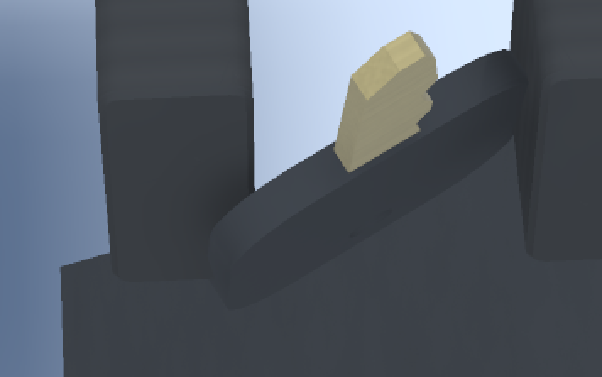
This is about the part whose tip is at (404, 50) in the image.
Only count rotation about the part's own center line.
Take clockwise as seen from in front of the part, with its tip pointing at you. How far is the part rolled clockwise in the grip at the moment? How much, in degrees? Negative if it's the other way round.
-29
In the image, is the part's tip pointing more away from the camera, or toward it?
Toward
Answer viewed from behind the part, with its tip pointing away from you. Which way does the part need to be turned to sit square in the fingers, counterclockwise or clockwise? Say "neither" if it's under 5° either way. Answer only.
Counterclockwise
